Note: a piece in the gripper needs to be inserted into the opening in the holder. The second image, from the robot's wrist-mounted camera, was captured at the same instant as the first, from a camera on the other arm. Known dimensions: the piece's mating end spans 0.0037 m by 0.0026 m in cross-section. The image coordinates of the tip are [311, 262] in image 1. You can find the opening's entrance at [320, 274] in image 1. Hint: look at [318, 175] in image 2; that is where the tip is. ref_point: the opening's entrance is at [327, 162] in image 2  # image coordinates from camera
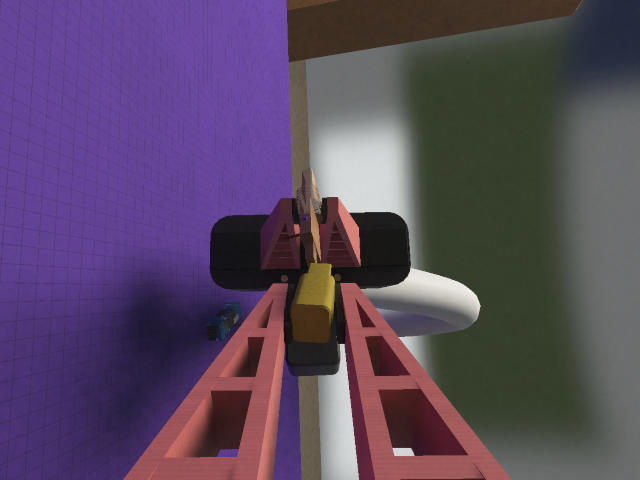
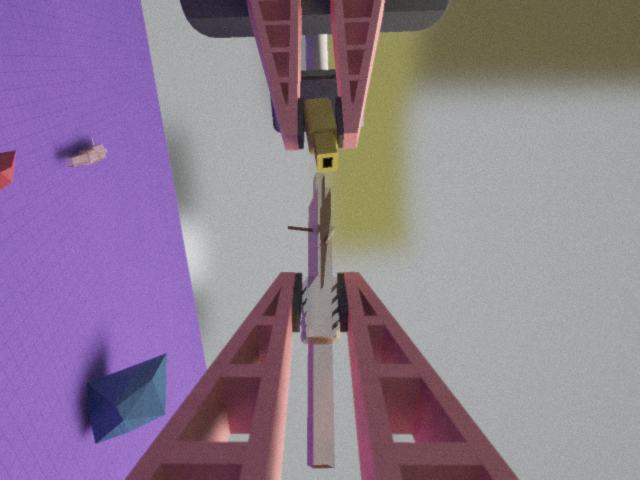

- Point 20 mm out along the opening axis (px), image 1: [325, 246]
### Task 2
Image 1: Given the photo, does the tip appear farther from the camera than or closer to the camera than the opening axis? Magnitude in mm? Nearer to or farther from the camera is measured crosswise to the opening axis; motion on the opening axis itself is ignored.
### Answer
Closer, 2 mm
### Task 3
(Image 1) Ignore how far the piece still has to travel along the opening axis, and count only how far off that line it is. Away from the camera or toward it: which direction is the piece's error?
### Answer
Toward the camera.
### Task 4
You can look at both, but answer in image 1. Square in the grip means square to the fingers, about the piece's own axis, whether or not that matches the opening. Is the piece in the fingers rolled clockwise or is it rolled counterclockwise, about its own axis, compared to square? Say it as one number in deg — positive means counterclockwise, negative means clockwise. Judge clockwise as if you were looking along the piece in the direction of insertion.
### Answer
-15
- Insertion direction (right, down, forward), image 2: [-0.12, -0.84, 0.54]
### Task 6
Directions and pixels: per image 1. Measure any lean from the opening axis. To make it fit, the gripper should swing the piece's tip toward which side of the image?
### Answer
Left
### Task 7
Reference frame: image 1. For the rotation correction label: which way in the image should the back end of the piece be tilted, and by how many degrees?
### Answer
Right, 9°
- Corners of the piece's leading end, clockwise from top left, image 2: [316, 171], [324, 172], [321, 180], [313, 178]
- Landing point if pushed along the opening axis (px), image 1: [309, 266]
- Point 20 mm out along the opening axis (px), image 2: [338, 216]
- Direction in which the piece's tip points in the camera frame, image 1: [0.02, 0.51, -0.86]
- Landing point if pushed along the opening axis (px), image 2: [317, 169]
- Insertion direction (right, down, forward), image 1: [-0.11, 0.39, -0.91]
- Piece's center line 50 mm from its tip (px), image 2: [319, 348]
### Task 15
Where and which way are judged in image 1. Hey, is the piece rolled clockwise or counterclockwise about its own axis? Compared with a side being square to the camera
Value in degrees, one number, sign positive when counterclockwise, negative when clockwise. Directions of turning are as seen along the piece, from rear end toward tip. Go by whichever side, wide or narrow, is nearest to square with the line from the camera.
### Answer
-14
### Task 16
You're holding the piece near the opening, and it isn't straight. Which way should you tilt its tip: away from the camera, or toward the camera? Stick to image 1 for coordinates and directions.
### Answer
toward
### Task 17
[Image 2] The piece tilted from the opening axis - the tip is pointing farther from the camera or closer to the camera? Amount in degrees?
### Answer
Closer, 6 deg
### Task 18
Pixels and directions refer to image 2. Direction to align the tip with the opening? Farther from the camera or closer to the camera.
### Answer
Closer
